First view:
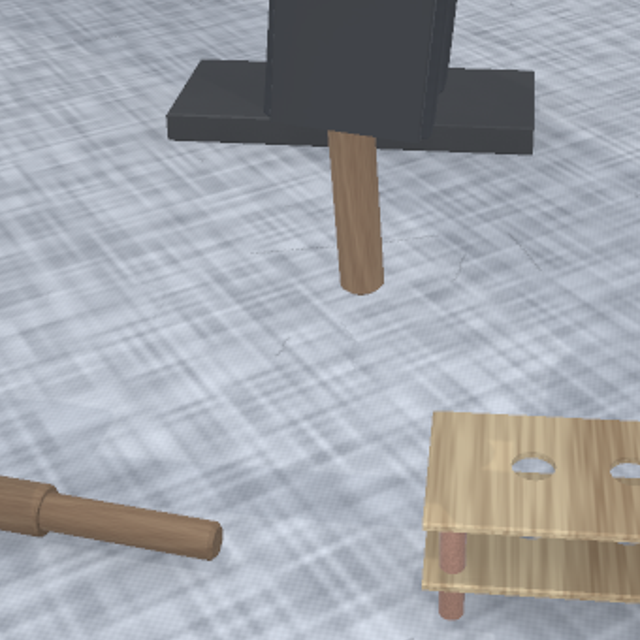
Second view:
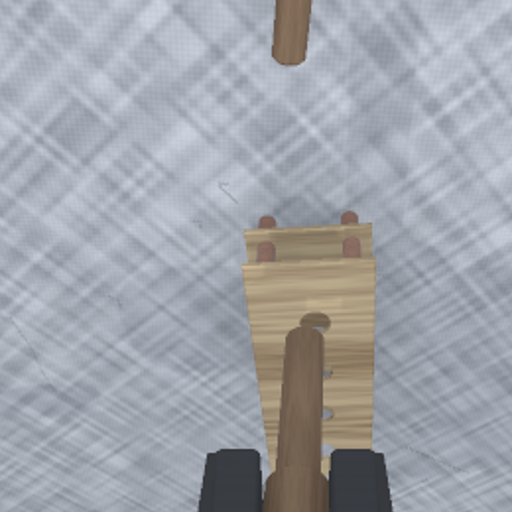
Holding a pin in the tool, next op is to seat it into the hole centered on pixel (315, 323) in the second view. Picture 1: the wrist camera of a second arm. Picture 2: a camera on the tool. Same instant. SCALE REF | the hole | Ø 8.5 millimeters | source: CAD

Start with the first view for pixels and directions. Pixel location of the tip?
(362, 285)
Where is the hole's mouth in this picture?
(533, 465)
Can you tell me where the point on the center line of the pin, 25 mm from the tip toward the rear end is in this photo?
(353, 161)
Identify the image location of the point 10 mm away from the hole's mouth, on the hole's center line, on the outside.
(536, 424)
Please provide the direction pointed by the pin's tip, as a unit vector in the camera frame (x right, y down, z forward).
[0.05, 0.86, 0.50]
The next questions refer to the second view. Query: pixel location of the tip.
(305, 338)
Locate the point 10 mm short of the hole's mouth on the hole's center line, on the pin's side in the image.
(316, 349)
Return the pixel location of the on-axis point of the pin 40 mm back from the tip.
(296, 496)
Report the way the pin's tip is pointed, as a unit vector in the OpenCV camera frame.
[0.04, -0.71, 0.70]
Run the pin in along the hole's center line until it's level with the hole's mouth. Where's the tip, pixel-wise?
(303, 223)
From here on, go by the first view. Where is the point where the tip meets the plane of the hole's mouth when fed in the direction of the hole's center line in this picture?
(365, 461)
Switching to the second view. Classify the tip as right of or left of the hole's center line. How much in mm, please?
left, 2.5 mm
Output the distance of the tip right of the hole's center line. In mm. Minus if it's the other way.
-2.5
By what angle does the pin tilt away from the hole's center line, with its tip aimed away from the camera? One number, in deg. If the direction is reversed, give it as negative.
+2
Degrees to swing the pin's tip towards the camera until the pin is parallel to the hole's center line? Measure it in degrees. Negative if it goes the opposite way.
+2
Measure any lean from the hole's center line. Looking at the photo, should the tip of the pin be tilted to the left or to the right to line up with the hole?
To the left.
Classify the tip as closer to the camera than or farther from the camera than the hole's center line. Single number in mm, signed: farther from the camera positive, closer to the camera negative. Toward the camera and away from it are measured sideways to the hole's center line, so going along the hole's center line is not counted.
-32.2
